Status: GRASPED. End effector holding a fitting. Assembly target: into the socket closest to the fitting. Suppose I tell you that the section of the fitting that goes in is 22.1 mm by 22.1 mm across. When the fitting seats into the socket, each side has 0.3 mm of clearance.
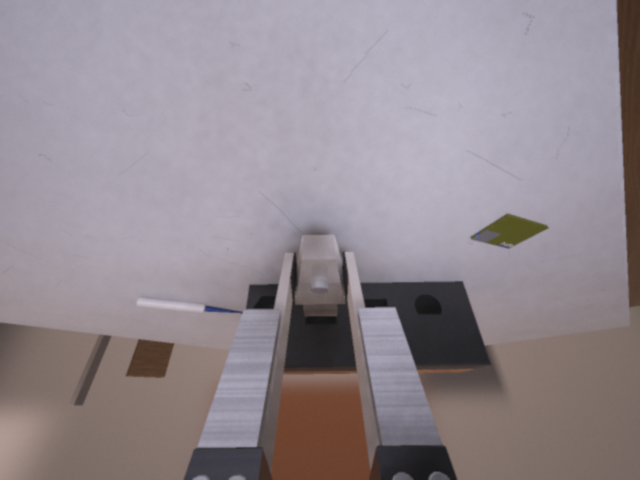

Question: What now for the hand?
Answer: It's lined up and straight, so slide it straight in.

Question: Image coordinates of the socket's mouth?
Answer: (321, 308)

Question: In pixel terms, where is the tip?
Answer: (320, 303)

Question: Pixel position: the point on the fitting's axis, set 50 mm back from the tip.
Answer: (319, 275)

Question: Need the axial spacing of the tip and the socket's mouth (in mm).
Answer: 10.9 mm

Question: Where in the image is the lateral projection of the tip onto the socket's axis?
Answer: (320, 303)

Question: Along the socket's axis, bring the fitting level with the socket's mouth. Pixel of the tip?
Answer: (320, 308)
